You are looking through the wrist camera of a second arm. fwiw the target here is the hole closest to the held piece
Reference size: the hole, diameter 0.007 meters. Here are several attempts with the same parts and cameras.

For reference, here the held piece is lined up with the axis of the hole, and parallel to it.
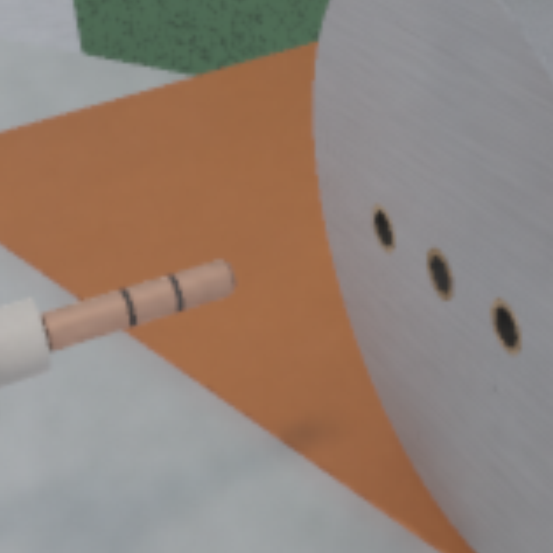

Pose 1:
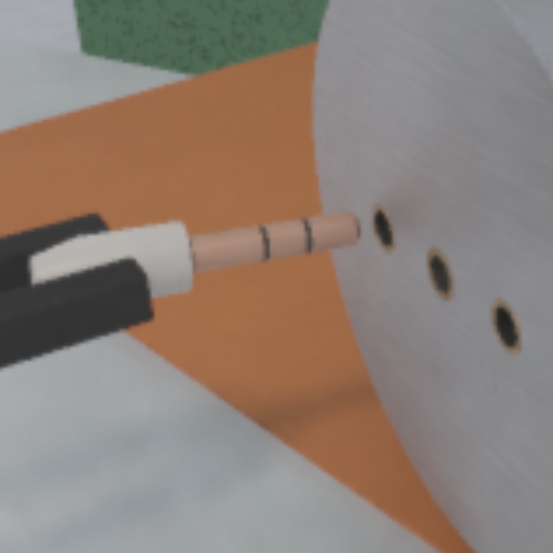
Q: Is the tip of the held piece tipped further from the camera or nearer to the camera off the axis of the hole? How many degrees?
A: 3° nearer
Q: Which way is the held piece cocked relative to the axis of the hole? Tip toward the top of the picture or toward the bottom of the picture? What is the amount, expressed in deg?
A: 7° down
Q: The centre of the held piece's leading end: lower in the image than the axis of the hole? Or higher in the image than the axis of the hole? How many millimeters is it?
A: 2 mm higher
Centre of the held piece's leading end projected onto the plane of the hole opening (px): (374, 222)
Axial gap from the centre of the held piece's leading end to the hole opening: 4 mm

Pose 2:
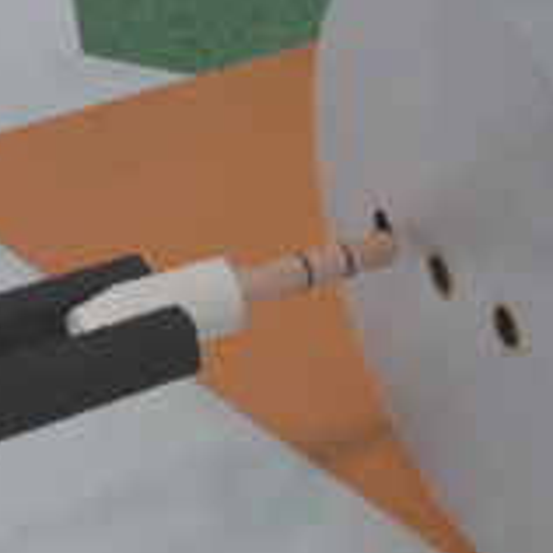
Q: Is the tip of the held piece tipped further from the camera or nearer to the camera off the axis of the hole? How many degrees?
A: 6° further
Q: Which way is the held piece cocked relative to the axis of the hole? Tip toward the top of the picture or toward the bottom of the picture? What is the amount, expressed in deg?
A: 2° down
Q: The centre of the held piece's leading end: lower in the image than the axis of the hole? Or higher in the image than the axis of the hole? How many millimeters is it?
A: 3 mm lower
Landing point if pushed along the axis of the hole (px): (400, 243)
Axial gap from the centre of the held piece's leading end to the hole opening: 2 mm

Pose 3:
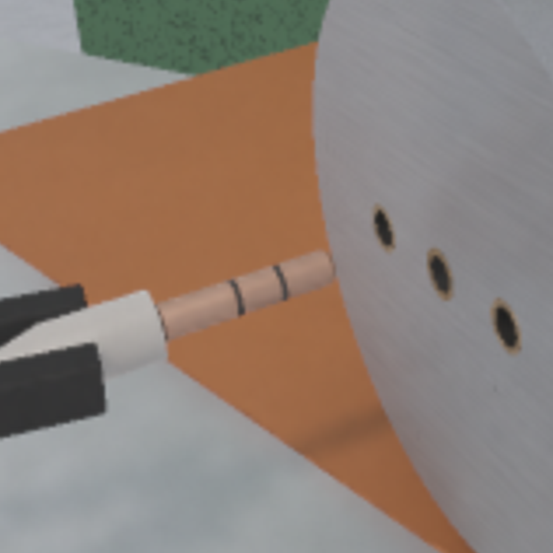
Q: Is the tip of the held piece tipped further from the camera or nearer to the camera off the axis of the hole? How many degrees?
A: 3° nearer
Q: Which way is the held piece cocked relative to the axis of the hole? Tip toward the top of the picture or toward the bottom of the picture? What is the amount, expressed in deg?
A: 1° up
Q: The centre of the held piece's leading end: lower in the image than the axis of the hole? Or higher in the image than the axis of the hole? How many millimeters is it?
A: 3 mm lower
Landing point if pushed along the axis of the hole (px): (393, 245)
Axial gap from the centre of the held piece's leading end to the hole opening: 12 mm

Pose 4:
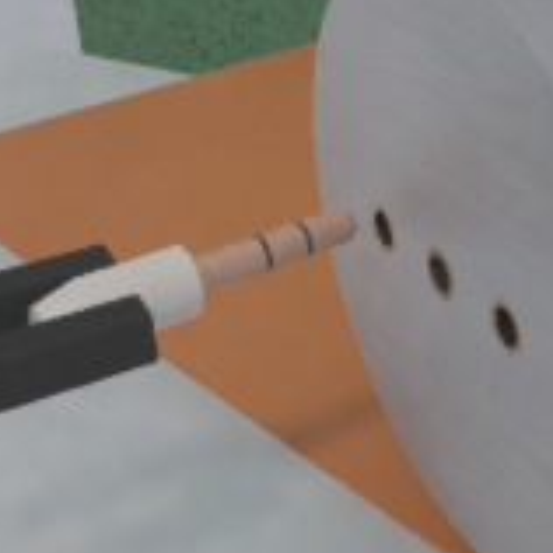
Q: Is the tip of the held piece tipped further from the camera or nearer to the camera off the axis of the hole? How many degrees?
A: 5° further
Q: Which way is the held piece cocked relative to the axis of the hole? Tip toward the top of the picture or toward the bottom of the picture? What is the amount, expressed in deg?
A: 3° up
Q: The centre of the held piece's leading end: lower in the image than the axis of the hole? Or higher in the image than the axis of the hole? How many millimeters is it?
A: 3 mm higher
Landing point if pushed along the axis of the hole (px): (379, 213)
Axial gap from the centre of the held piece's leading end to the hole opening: 6 mm

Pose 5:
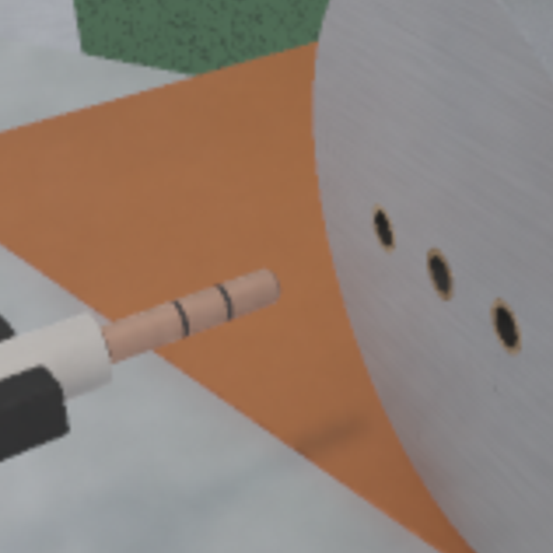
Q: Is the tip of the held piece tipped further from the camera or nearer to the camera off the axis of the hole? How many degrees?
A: 5° further
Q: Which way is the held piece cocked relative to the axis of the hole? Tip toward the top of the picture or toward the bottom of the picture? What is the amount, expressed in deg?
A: 2° up
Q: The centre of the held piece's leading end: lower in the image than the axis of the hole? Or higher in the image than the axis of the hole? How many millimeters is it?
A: 4 mm lower
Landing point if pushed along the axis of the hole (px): (387, 247)
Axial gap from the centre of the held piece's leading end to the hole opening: 21 mm
